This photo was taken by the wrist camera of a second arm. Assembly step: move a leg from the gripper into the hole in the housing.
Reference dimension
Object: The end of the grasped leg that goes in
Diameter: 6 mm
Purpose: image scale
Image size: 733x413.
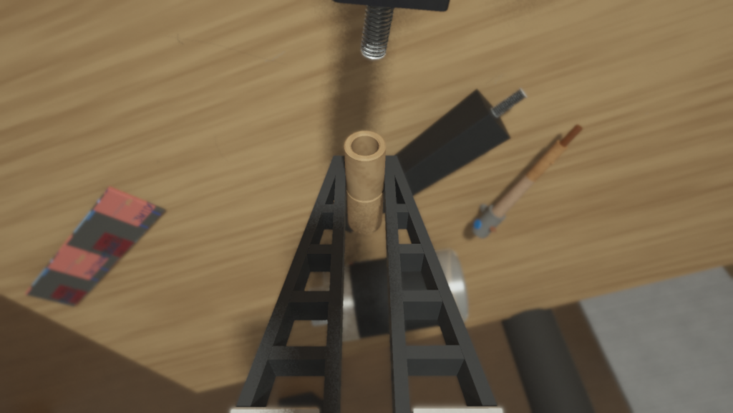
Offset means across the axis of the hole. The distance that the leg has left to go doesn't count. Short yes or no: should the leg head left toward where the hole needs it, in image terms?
Yes
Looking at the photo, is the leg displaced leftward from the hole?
No
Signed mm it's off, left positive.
-2 mm
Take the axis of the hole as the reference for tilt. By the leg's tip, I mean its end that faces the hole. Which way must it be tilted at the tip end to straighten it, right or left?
right
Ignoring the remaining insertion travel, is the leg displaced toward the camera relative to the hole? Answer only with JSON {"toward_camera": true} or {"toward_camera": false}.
{"toward_camera": false}
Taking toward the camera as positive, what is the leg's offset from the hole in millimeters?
-2 mm
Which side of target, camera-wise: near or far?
Far.
